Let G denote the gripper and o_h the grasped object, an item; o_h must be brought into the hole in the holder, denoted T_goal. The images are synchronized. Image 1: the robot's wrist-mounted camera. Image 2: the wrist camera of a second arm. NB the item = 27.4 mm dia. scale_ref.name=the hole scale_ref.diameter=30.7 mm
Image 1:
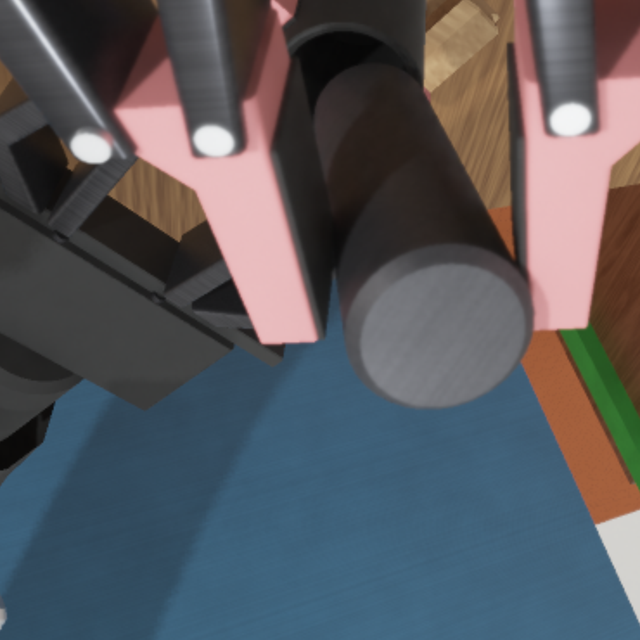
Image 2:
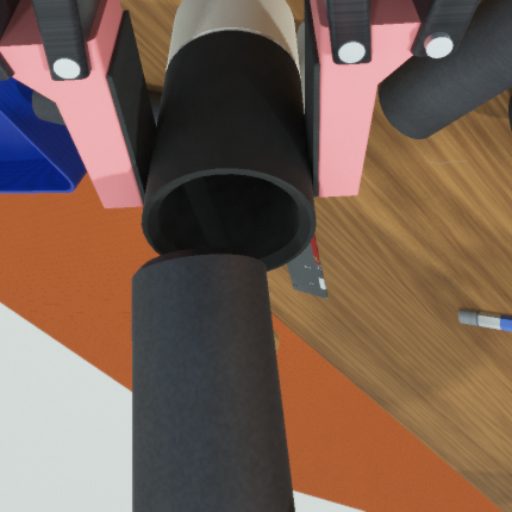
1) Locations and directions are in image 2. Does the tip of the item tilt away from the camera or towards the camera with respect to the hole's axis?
Towards
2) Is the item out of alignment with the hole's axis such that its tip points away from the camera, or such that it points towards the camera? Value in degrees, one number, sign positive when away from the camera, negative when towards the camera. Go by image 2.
-17.8
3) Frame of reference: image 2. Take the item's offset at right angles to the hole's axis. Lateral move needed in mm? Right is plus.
5.9 mm
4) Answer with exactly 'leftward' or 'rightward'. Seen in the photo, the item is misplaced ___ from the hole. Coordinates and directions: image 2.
leftward
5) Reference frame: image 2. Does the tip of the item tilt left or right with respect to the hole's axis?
Left
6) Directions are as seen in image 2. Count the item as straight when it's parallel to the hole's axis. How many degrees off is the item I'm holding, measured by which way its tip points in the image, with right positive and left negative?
-7.1°
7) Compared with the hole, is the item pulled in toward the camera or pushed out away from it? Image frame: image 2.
Pushed out
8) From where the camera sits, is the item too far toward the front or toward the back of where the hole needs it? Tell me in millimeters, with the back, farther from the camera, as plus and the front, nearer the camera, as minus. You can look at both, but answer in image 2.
+3.5 mm
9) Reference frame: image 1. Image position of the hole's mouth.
[346, 90]
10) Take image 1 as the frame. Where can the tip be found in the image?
[371, 116]
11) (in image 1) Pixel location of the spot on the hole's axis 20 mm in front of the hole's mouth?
[339, 140]
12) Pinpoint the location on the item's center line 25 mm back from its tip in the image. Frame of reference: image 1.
[384, 155]
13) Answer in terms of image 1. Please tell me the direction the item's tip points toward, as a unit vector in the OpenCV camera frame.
[-0.19, -0.37, 0.91]
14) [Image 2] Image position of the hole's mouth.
[229, 229]
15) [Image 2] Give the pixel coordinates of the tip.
[199, 265]
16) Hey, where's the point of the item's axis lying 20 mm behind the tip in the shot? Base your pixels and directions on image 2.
[205, 370]
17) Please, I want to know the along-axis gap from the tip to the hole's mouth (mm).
6.7
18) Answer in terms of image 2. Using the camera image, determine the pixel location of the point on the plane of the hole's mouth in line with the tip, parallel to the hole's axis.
[200, 238]
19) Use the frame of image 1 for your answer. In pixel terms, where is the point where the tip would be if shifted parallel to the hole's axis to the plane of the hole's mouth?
[373, 100]
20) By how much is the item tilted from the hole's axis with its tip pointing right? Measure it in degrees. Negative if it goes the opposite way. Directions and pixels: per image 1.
-7.7
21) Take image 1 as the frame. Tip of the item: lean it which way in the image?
Right
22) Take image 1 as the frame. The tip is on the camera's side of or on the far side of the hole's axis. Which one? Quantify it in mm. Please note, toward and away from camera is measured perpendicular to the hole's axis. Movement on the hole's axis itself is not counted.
1.8 mm to the far side
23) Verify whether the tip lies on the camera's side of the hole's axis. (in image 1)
No
